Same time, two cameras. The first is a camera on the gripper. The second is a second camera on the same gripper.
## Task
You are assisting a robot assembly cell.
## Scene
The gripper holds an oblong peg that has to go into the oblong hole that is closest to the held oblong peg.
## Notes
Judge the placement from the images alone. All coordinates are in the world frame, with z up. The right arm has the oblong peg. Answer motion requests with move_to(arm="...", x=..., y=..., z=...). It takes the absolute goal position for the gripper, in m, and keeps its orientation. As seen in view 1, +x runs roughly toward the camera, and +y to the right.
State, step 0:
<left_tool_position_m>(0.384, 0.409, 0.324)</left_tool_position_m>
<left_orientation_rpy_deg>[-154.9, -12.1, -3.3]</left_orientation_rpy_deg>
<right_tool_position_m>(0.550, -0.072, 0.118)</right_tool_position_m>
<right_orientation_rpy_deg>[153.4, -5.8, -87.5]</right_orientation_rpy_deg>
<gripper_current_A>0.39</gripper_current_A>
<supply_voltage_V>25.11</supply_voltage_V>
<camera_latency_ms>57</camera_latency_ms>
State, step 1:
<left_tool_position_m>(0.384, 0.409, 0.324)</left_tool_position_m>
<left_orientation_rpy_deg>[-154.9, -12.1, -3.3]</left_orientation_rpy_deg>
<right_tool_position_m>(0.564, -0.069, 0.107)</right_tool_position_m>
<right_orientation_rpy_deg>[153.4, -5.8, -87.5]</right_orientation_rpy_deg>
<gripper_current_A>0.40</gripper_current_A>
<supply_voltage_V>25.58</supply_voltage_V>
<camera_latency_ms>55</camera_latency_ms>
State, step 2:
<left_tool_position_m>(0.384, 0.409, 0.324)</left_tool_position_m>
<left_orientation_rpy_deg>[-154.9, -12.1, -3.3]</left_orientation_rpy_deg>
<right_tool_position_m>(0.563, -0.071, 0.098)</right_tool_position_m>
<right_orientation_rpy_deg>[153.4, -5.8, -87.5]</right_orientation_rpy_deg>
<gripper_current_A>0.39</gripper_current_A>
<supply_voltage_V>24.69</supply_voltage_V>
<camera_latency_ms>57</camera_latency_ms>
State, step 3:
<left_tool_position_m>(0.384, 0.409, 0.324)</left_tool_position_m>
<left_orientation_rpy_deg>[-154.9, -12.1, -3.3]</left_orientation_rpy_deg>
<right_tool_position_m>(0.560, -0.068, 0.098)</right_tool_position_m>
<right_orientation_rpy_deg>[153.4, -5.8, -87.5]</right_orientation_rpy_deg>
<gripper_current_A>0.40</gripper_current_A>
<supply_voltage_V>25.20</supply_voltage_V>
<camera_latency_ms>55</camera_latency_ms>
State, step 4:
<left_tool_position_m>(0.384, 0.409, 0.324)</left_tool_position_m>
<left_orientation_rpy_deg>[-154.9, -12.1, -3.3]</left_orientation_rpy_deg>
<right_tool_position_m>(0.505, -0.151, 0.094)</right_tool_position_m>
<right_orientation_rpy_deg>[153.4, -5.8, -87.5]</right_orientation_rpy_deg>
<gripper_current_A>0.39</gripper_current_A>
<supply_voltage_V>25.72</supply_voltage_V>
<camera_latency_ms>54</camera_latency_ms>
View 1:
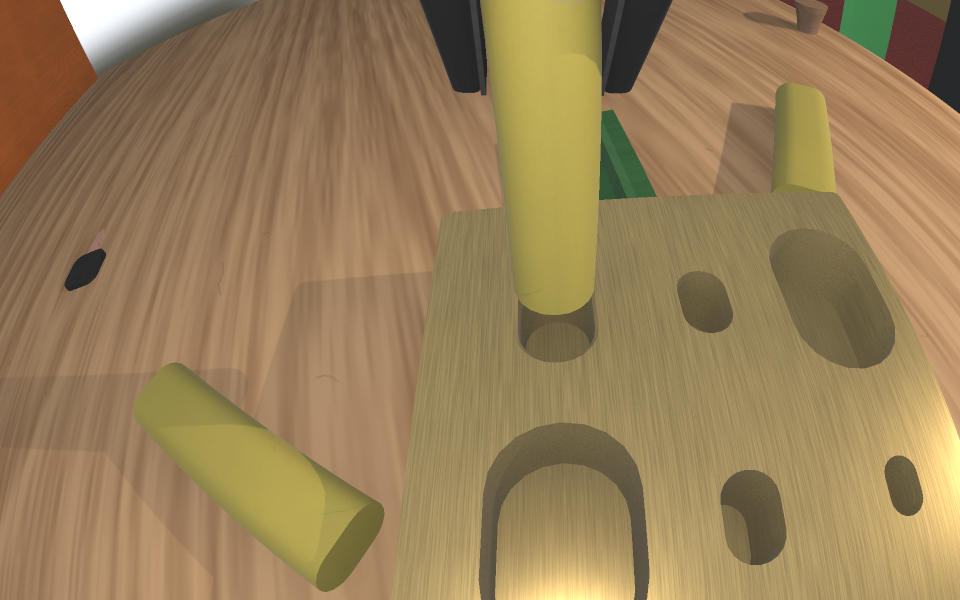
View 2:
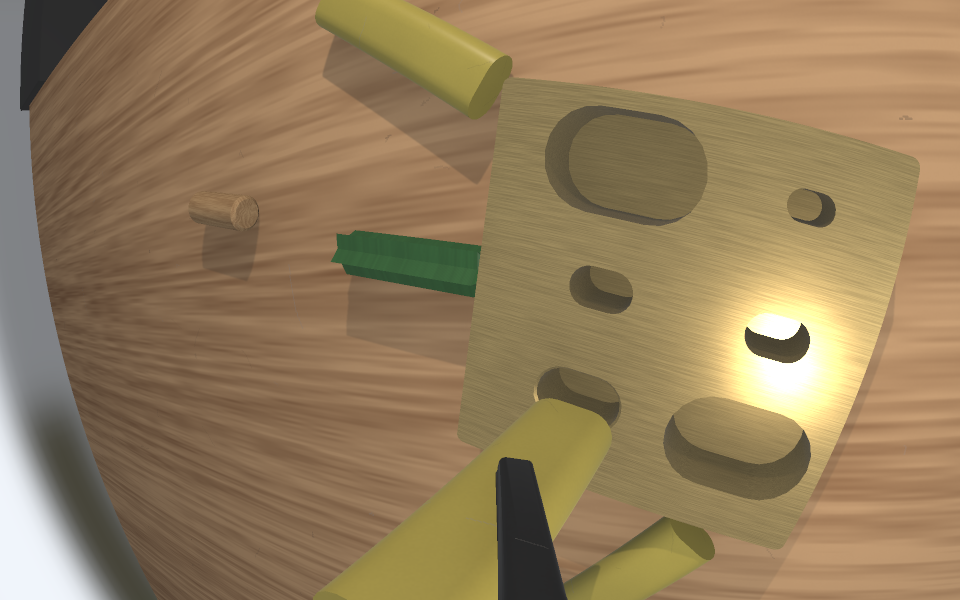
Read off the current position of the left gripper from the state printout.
(0.384, 0.409, 0.324)
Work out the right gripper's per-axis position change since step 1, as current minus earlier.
(-0.059, -0.082, -0.013)
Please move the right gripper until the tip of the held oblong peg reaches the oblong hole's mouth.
move_to(arm="right", x=0.501, y=-0.151, z=0.073)
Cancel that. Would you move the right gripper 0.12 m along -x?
move_to(arm="right", x=0.385, y=-0.151, z=0.094)
